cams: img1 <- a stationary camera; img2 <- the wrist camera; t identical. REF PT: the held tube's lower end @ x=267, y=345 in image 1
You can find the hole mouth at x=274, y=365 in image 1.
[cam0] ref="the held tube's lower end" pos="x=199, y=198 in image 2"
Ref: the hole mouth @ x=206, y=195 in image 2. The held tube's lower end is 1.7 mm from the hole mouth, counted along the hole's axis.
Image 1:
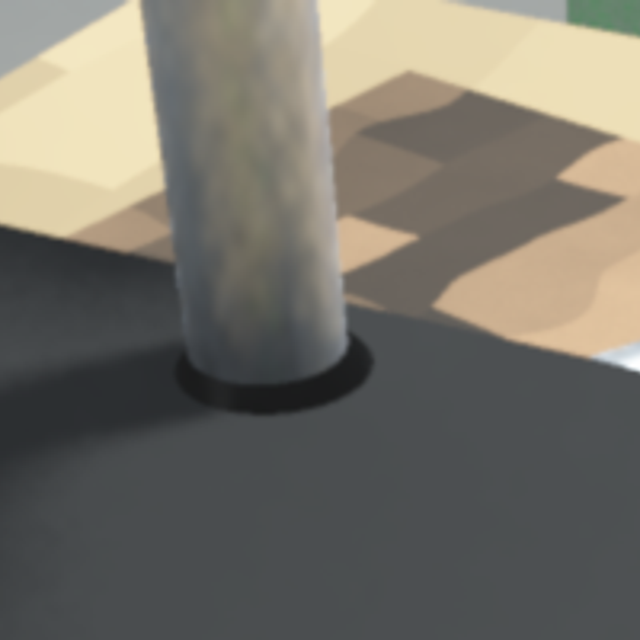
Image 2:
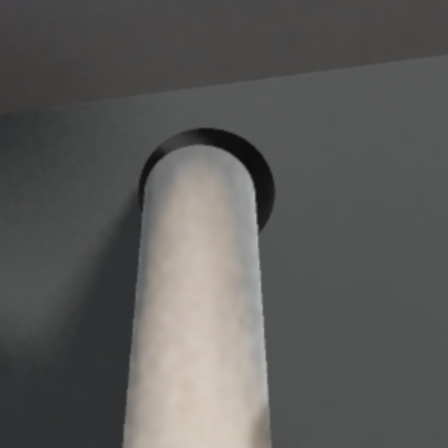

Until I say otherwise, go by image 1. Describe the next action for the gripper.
It's lined up and straight, so slide it straight in.
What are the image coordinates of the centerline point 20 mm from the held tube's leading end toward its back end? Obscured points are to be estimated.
x=244, y=142
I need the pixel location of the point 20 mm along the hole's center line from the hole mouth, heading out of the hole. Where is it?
x=252, y=164
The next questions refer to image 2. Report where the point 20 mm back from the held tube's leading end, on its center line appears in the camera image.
x=198, y=275
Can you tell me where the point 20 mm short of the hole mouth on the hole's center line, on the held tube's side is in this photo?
x=206, y=270
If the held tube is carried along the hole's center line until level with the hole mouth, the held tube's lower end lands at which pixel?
x=199, y=192
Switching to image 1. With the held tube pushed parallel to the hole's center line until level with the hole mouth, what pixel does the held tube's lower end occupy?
x=268, y=361
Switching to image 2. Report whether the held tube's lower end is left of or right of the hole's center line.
left
